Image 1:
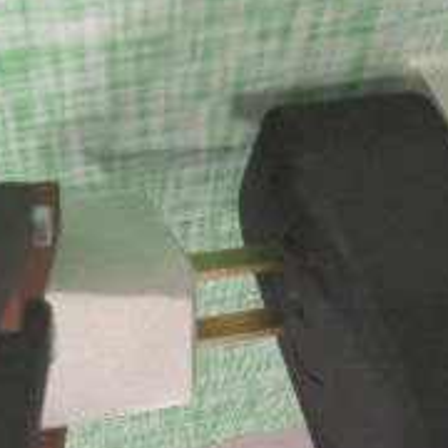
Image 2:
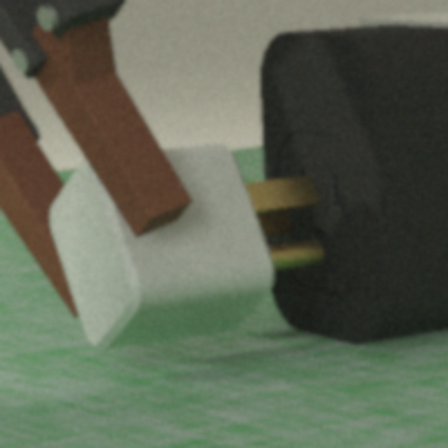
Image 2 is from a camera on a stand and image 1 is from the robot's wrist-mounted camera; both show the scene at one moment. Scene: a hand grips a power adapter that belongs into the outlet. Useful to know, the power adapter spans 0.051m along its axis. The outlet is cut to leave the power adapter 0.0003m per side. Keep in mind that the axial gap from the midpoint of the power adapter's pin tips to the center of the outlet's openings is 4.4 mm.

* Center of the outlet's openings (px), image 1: [299, 272]
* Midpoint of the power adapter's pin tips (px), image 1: [267, 273]
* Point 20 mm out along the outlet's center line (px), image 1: [191, 289]
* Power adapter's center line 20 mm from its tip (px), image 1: [161, 289]
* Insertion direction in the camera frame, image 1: [0.98, -0.10, 0.19]
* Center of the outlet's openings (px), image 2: [318, 212]
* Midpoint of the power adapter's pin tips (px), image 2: [310, 227]
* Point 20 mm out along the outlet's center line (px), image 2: [237, 222]
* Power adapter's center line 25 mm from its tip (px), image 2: [204, 240]
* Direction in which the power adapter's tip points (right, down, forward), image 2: [0.81, -0.13, 0.57]
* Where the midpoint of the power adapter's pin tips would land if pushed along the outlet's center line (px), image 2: [328, 224]
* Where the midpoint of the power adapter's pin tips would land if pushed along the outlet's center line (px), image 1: [290, 269]

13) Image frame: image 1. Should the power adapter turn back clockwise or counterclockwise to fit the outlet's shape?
clockwise

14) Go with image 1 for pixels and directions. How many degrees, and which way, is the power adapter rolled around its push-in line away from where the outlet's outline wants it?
34° counterclockwise.

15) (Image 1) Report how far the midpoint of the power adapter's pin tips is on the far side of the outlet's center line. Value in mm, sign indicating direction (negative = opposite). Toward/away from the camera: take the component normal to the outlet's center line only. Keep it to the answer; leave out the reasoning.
+4

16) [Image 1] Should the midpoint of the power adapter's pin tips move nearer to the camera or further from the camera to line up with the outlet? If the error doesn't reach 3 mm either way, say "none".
Nearer

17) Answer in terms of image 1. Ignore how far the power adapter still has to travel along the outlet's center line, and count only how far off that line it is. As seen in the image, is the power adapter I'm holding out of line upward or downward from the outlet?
upward

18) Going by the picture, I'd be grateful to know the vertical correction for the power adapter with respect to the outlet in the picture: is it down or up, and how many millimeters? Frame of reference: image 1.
Down, 1 mm

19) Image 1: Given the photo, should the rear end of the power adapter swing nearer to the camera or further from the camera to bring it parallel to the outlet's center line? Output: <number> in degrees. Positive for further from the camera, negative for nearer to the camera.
+2

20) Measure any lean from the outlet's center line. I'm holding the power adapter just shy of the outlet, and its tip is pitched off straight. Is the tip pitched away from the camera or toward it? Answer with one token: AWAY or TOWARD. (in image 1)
AWAY
